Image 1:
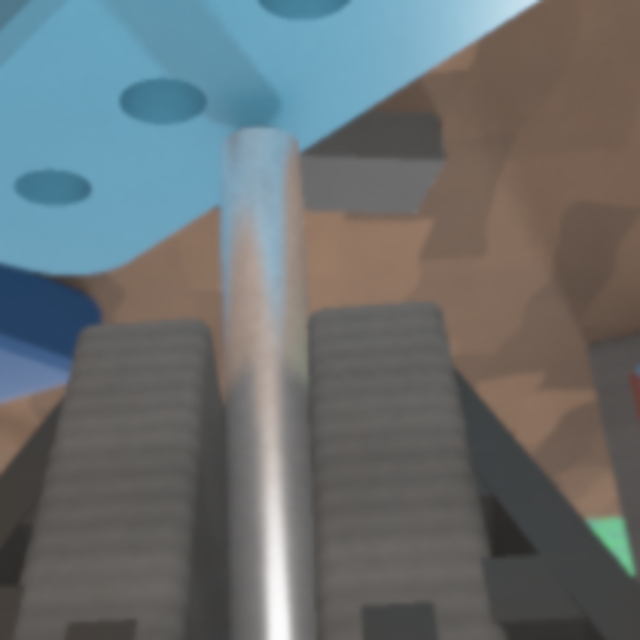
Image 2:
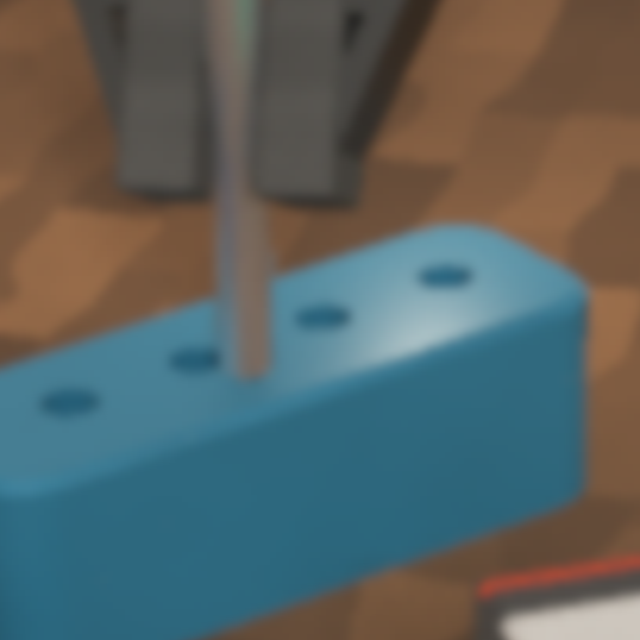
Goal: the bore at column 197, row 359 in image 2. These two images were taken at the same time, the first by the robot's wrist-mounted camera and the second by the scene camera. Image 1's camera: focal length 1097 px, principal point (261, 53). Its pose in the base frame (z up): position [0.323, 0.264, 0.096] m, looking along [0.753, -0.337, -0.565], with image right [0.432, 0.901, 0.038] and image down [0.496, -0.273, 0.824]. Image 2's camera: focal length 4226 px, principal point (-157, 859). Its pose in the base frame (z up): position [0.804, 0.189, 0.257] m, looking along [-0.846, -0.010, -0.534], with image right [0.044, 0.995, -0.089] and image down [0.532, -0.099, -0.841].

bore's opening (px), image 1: (163, 102)
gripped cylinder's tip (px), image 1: (258, 141)
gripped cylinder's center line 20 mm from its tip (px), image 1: (269, 401)
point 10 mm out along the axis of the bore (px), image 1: (161, 224)
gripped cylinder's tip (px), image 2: (247, 370)
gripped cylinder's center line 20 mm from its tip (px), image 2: (240, 199)
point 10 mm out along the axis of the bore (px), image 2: (193, 276)
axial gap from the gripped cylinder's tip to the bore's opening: 0.13 cm
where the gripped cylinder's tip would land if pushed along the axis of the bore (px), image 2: (247, 381)
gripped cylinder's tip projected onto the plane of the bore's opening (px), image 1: (258, 126)

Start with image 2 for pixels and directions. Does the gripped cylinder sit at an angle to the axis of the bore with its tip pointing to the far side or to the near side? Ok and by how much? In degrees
0 degrees

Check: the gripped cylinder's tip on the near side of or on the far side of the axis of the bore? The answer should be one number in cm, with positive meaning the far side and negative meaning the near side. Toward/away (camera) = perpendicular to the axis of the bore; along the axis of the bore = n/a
-0.61

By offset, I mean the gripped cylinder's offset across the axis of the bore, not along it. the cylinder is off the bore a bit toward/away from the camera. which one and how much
toward, 6.1 mm

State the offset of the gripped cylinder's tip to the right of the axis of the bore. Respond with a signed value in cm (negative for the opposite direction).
0.53

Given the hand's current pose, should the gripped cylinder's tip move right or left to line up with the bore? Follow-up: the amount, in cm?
0.53 cm left

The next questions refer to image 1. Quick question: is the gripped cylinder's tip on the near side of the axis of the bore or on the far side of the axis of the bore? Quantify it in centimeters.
0.38 cm to the far side

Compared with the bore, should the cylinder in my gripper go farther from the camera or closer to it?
It should go closer to the camera.
